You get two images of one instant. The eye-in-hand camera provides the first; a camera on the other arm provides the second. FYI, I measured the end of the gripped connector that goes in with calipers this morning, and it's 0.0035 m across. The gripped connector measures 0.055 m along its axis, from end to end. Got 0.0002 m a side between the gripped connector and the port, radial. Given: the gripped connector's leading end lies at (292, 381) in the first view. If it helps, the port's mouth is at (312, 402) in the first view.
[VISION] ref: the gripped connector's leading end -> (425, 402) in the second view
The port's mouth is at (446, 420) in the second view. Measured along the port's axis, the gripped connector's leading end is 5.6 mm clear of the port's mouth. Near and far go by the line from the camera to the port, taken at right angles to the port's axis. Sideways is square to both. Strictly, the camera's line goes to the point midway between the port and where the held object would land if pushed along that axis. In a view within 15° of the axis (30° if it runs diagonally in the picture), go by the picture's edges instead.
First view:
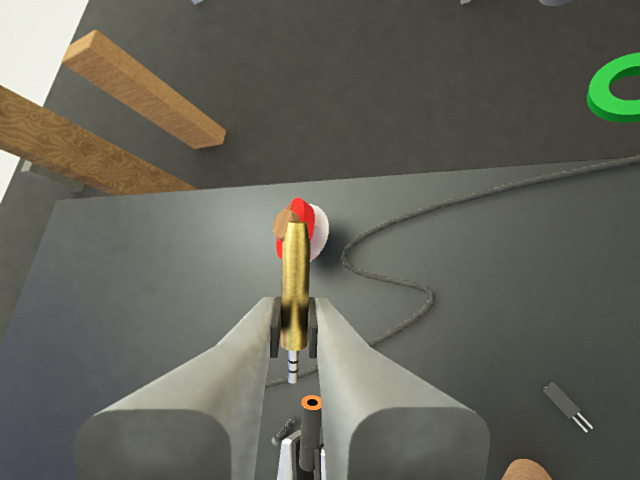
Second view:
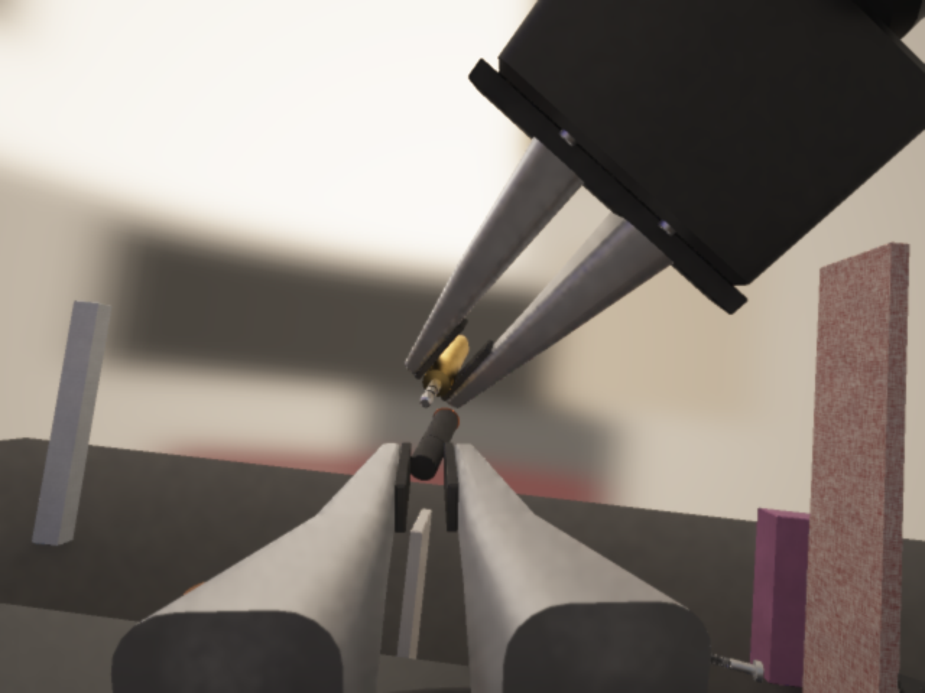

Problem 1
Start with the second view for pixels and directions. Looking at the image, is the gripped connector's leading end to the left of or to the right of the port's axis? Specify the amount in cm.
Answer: 0.75 cm left
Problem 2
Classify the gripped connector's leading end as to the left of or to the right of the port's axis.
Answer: Left
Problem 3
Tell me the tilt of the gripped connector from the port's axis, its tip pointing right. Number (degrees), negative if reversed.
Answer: +1
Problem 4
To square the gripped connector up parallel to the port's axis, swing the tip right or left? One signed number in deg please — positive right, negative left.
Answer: -1
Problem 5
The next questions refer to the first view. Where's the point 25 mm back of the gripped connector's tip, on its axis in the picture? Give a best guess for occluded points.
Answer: (294, 313)
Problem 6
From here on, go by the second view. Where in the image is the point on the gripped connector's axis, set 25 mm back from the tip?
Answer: (443, 370)
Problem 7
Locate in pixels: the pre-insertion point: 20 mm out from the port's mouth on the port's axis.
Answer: (460, 391)
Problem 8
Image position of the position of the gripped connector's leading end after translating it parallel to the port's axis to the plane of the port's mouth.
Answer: (419, 411)
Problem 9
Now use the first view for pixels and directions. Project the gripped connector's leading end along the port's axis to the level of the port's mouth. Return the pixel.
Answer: (292, 396)
